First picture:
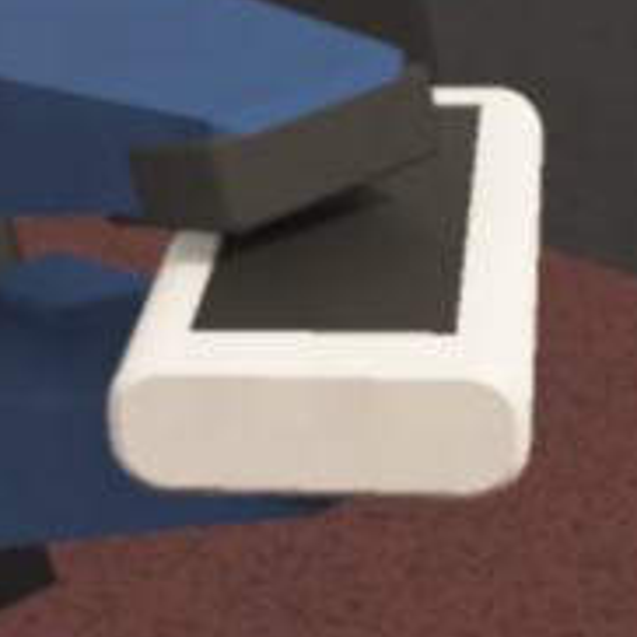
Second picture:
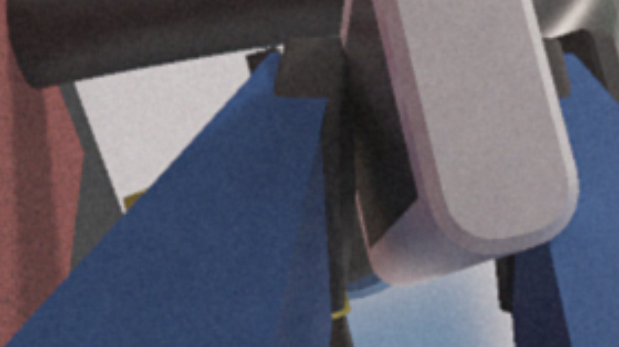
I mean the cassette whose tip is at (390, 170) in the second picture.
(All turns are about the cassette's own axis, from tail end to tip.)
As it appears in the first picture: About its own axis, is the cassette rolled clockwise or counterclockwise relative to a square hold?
Clockwise
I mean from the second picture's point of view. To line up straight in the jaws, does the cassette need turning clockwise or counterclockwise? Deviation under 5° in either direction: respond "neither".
Clockwise
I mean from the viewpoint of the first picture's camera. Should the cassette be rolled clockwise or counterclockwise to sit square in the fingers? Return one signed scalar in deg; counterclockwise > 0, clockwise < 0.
13
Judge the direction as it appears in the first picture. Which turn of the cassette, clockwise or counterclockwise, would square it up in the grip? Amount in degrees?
13° counterclockwise
